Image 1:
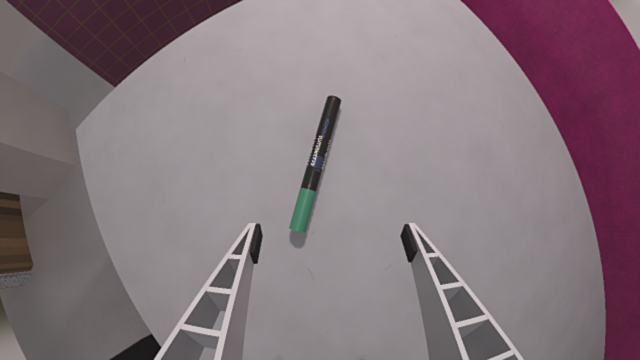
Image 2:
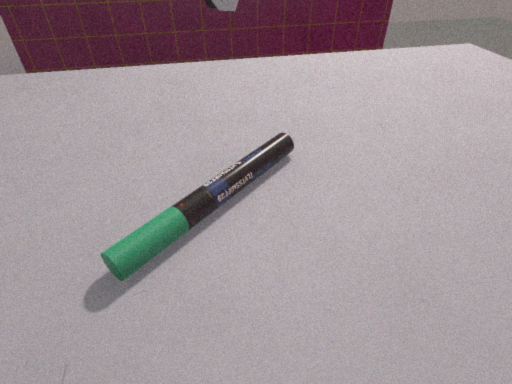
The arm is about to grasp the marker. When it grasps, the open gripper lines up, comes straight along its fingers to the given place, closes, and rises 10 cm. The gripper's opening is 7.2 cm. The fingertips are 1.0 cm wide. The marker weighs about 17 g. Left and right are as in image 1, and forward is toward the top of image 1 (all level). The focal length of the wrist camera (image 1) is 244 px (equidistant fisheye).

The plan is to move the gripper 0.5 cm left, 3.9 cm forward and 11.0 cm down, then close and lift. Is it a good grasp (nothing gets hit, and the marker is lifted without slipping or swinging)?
Yes
